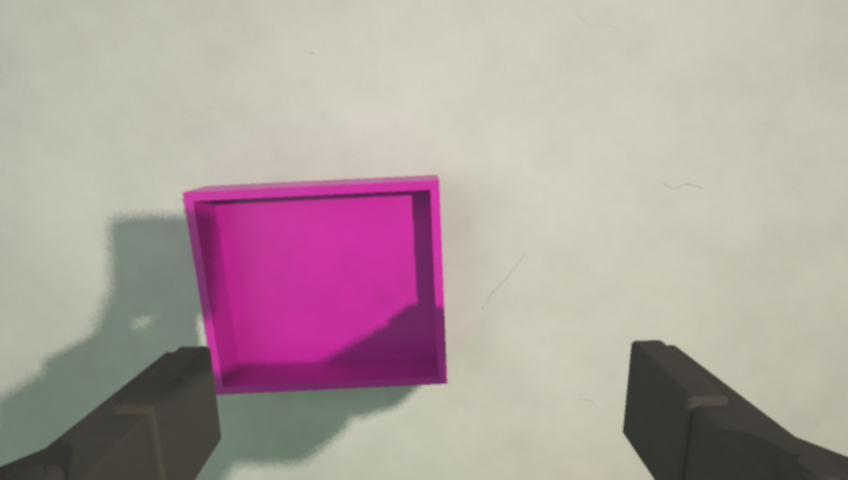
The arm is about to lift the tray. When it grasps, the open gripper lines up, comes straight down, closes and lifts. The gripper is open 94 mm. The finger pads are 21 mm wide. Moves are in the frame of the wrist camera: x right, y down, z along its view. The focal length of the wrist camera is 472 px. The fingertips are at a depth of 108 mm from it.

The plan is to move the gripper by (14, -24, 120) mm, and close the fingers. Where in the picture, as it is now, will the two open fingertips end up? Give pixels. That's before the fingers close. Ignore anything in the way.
(355, 263) and (549, 260)

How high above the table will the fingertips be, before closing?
9 mm

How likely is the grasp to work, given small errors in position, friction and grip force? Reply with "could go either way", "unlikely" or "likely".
likely

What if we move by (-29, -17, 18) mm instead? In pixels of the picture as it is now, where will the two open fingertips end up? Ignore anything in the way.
(137, 308) and (488, 303)

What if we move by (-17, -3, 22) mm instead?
(192, 355) and (531, 351)

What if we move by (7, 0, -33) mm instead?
(170, 460) and (756, 451)

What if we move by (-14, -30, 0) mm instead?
(154, 261) and (563, 256)

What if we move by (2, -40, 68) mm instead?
(300, 226) and (552, 223)
